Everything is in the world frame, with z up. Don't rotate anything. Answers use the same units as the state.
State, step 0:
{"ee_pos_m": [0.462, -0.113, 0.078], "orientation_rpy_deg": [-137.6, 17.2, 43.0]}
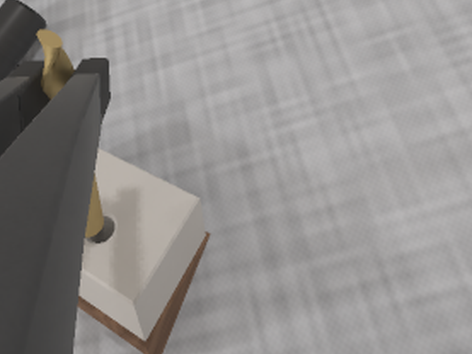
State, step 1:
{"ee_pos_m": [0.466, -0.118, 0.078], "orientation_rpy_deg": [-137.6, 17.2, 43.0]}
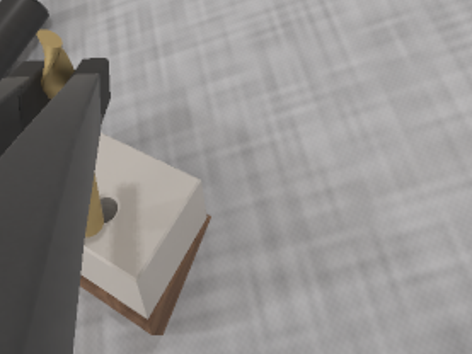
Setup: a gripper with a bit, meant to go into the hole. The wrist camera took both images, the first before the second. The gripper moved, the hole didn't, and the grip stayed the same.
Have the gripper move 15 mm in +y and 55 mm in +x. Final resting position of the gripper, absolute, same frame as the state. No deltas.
[0.521, -0.103, 0.078]
